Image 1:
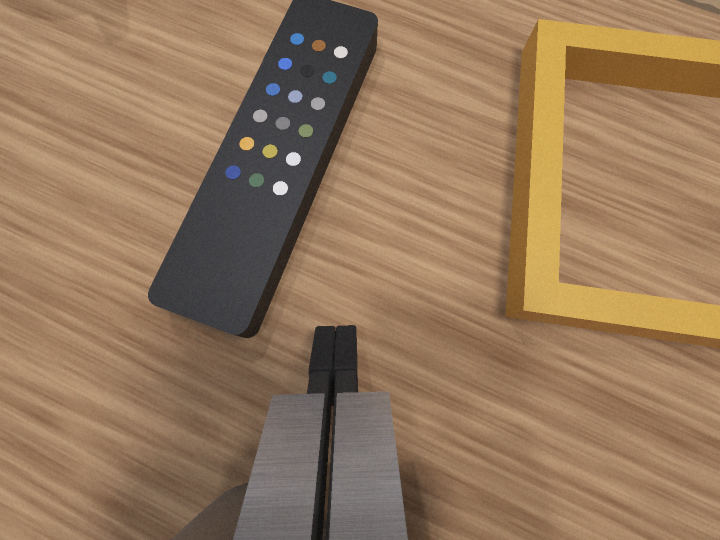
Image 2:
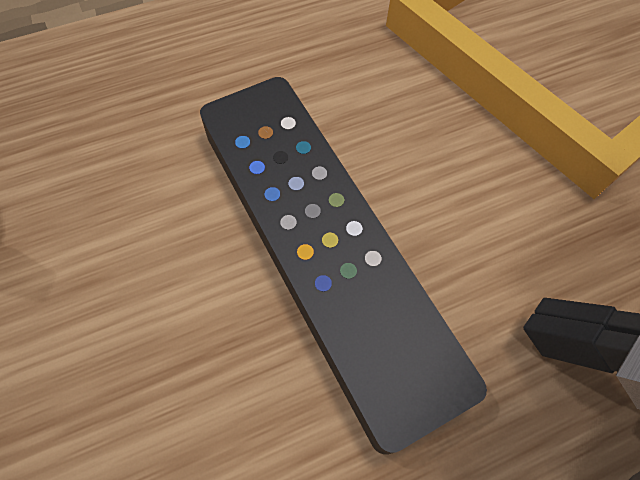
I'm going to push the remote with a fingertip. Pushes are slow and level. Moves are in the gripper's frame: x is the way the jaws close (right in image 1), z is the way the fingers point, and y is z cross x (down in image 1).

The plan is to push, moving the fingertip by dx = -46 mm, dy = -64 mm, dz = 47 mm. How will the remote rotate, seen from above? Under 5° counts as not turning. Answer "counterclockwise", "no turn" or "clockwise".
clockwise
